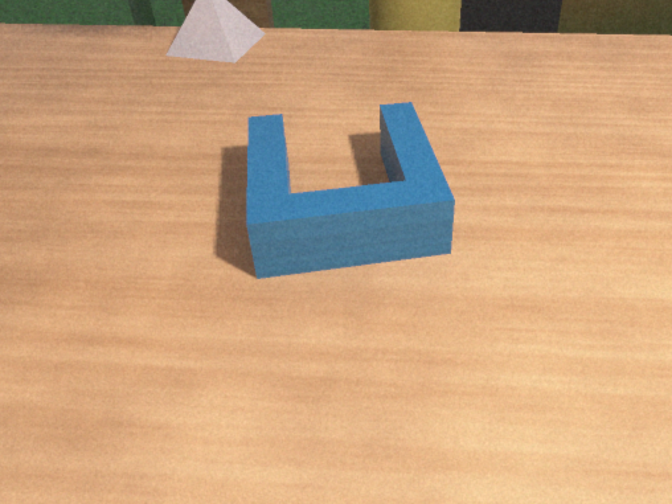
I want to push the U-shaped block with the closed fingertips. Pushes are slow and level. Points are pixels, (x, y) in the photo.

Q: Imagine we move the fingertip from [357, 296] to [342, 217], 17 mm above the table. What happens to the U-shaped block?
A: It slides along with almost no turn.
